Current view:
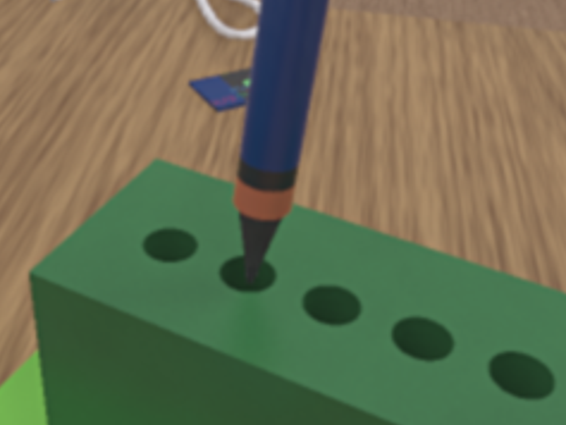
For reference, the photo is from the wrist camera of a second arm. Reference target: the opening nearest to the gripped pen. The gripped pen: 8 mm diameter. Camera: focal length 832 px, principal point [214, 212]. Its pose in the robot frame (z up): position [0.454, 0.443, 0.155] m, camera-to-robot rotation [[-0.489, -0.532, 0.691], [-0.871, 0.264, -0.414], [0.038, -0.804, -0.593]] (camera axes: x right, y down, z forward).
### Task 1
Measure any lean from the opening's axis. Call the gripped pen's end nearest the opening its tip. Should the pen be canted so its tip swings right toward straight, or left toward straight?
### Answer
Right
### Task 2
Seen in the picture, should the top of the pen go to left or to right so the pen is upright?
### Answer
left
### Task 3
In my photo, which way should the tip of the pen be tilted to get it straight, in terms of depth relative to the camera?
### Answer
Away from the camera
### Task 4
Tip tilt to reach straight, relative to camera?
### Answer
4° away from the camera.
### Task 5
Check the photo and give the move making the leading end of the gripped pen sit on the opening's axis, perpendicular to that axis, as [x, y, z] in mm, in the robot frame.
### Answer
[1.8, -0.8, 0.0]
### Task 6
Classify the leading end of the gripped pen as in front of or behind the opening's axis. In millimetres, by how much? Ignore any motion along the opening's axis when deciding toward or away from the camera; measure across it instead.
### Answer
in front, 1.9 mm
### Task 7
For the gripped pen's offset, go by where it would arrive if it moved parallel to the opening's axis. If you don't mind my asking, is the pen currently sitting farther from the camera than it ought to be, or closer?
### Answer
closer
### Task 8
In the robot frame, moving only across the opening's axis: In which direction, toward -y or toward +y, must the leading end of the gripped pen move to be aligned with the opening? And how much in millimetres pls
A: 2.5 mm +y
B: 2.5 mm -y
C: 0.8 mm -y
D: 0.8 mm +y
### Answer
C
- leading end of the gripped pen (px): [249, 281]
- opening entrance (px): [247, 273]
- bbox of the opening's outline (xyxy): [219, 255, 276, 292]
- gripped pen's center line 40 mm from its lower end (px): [293, 10]
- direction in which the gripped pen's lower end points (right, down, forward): [-0.10, 0.84, 0.54]
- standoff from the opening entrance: 0.2 mm
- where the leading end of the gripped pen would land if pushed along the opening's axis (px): [249, 282]
